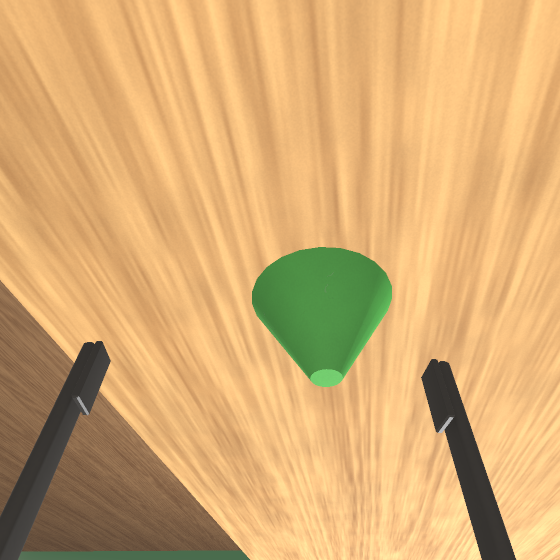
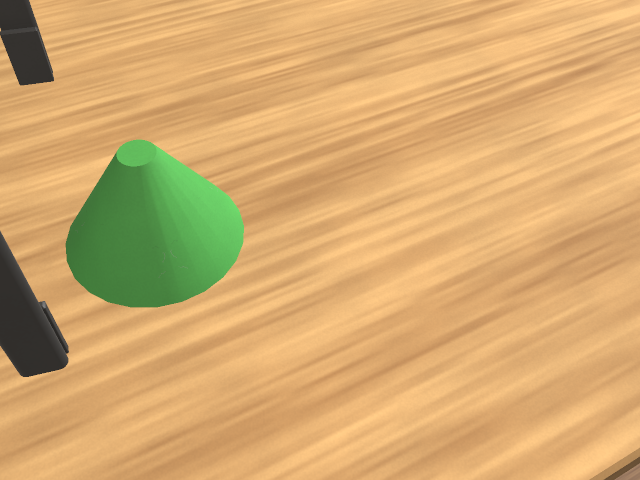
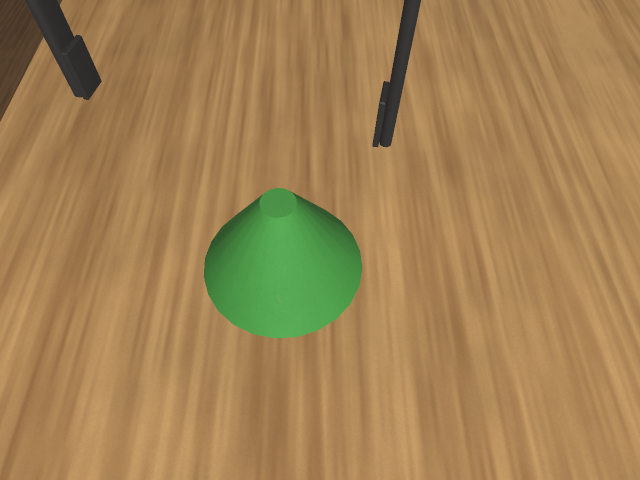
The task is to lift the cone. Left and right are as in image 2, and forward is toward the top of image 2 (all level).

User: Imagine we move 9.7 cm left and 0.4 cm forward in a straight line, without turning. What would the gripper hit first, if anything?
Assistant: Nothing
